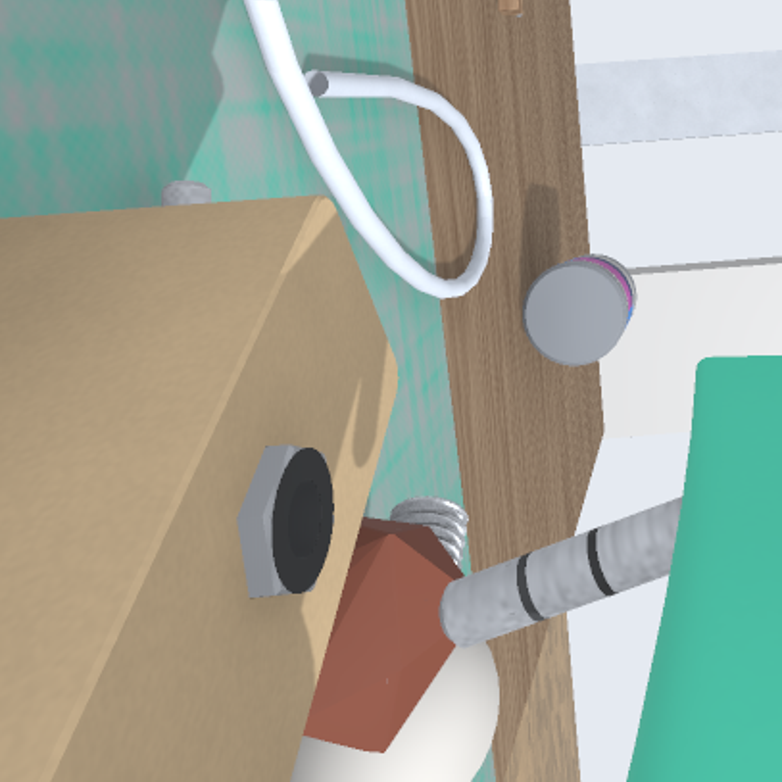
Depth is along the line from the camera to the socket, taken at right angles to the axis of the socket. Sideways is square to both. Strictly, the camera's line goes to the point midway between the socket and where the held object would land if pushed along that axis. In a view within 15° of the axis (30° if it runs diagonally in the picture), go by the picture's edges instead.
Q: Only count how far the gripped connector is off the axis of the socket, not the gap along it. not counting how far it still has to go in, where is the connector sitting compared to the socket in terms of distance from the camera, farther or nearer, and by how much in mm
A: farther, 12.7 mm
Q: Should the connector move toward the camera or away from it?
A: toward
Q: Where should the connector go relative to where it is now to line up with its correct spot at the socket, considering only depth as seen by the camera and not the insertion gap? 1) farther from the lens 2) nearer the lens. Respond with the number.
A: 2
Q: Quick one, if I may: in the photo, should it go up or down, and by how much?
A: Up, 9.8 mm
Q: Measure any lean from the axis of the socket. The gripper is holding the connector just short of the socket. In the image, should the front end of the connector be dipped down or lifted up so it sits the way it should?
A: up
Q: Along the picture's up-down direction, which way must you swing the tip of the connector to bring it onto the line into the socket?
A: Upward
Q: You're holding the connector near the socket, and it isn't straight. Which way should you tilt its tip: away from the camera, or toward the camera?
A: toward
